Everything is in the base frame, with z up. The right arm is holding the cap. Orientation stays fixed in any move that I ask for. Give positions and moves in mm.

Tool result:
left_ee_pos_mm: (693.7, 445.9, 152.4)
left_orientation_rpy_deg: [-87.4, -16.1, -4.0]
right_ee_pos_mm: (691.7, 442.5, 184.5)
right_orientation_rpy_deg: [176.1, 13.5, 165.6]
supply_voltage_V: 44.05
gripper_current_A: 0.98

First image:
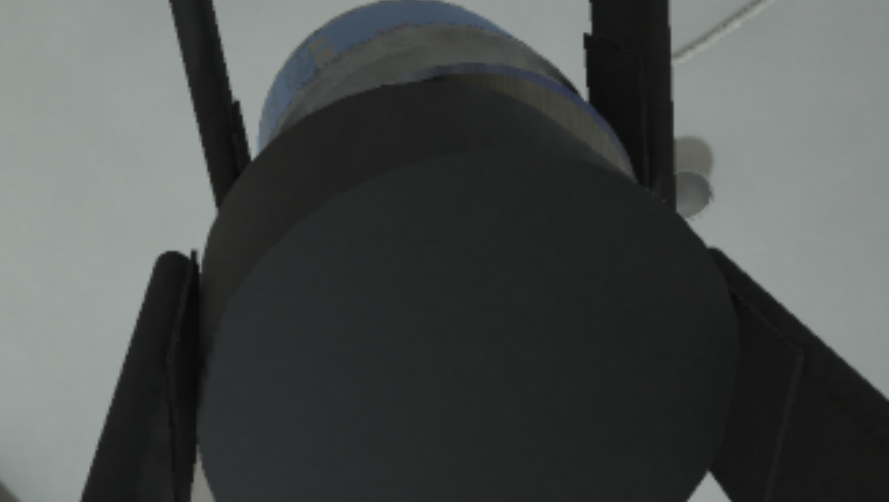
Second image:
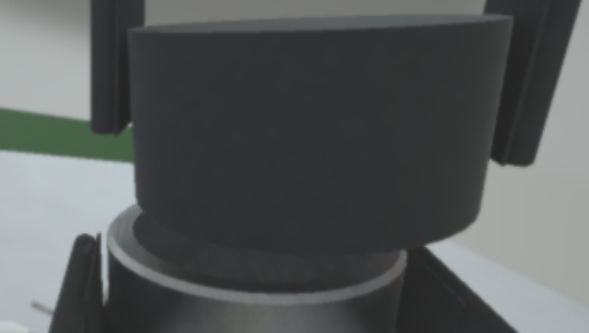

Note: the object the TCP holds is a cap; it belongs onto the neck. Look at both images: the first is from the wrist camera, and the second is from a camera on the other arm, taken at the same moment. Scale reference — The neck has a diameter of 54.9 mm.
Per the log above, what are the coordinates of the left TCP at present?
(693.7, 445.9, 152.4)
